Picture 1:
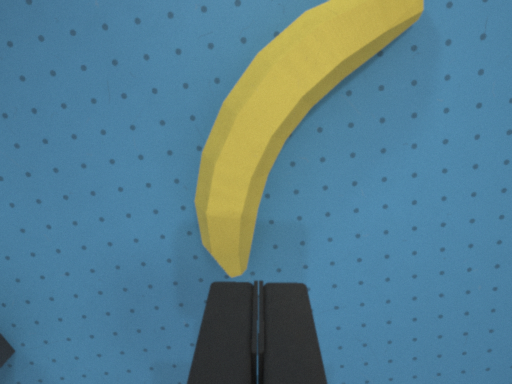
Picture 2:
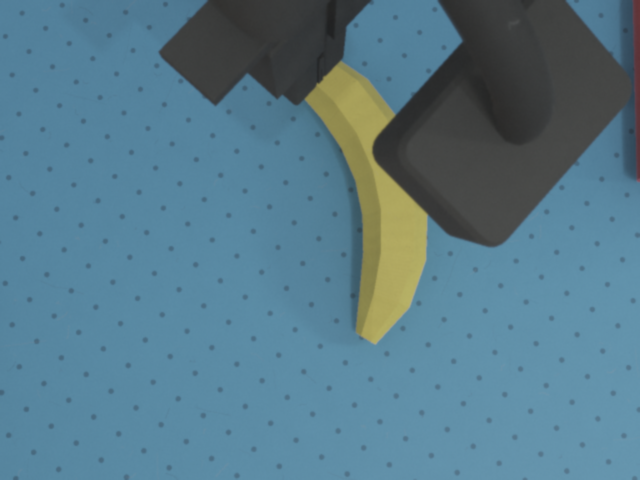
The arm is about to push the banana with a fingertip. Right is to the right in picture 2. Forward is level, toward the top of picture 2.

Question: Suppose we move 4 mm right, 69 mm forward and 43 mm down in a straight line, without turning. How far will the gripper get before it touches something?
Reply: All the way
